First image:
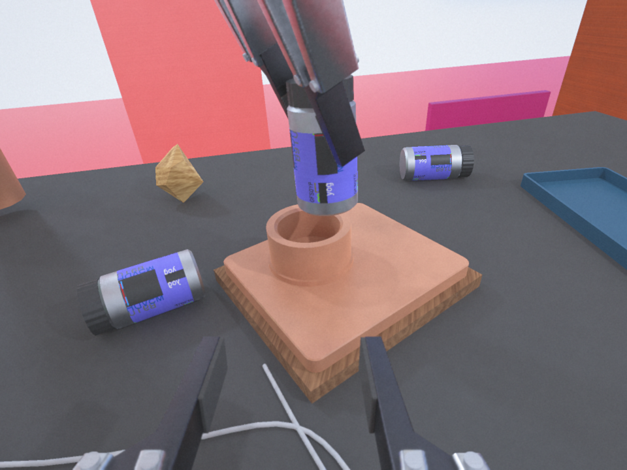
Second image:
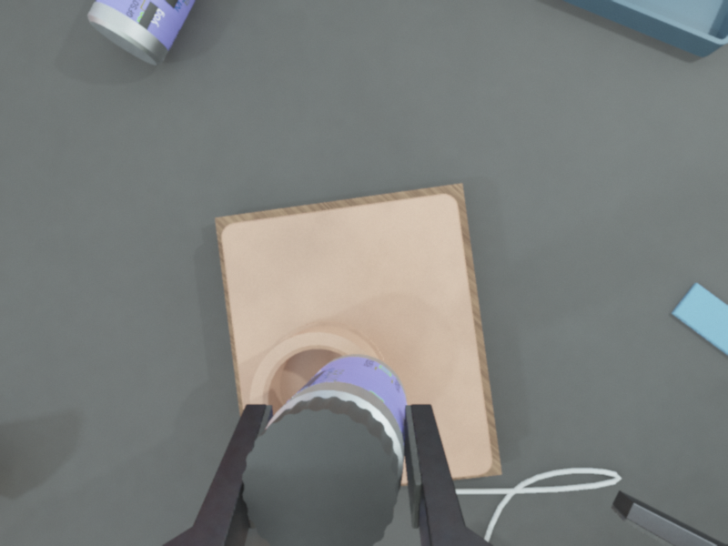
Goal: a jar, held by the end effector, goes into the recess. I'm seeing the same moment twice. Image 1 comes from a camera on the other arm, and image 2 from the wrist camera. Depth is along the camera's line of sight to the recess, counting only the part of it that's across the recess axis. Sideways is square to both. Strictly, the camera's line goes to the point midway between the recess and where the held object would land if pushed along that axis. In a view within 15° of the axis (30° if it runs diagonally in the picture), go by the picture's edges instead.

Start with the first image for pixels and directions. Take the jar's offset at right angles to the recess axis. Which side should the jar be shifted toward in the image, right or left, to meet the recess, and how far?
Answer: Left, 13.8 mm

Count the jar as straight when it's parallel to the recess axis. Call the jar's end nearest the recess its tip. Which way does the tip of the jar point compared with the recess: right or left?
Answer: Right

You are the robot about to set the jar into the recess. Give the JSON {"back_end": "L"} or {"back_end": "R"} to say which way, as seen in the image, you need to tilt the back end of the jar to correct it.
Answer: {"back_end": "R"}

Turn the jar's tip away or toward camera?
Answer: away

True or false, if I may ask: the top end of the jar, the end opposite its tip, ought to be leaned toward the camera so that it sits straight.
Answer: True

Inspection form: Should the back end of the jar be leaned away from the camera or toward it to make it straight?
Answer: The back end should be leaned 3.4° toward the camera.

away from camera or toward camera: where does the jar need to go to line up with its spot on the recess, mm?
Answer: away from camera, 14.6 mm
